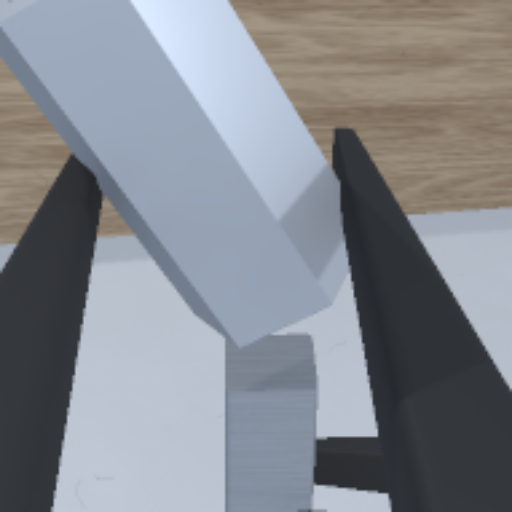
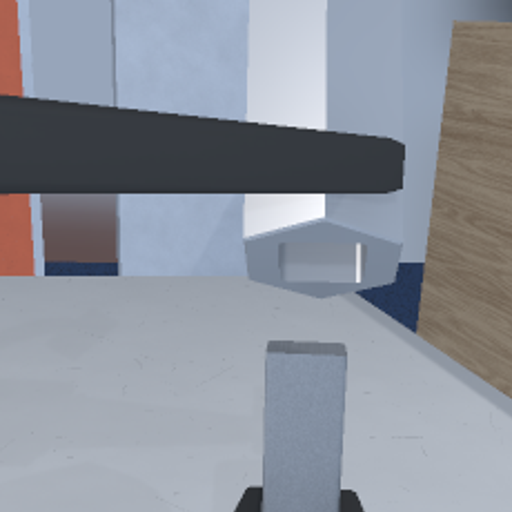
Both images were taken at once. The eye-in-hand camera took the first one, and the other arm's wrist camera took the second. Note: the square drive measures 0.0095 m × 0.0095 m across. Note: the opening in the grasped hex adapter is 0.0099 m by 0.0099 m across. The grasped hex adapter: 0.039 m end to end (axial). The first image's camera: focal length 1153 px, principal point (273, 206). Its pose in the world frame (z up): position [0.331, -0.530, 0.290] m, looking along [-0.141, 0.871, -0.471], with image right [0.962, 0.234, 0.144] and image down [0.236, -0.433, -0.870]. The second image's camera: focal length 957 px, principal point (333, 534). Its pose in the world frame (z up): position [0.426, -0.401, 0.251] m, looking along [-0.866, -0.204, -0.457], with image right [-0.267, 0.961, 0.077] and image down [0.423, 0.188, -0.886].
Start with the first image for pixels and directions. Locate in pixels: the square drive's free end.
(270, 361)
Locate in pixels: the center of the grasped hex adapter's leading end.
(281, 275)
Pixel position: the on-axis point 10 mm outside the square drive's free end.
(271, 282)
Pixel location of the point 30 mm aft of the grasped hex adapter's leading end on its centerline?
(120, 40)
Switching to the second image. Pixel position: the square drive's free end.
(306, 347)
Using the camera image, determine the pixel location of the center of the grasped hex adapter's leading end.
(322, 263)
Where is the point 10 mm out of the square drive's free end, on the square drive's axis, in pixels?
(310, 261)
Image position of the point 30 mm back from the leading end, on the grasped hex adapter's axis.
(324, 31)
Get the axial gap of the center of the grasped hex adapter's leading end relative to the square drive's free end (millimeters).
10 mm
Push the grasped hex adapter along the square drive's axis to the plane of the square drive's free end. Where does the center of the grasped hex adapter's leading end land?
(318, 349)
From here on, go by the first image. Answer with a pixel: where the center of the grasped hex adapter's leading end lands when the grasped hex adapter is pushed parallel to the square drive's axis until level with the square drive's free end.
(279, 353)
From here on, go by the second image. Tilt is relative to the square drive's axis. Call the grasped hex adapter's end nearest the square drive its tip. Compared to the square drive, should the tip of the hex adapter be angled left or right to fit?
Left.
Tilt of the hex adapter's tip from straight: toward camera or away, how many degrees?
Toward, 30°
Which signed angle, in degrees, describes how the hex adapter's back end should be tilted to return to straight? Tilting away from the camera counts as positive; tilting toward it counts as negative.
-30°
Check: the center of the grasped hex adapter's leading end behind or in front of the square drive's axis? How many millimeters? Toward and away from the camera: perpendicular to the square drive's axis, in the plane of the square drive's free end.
In front, 1 mm
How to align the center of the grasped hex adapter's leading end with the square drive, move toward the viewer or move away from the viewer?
Away
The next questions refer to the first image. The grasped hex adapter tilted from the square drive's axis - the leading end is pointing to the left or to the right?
Right
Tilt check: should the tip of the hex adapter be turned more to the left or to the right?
left
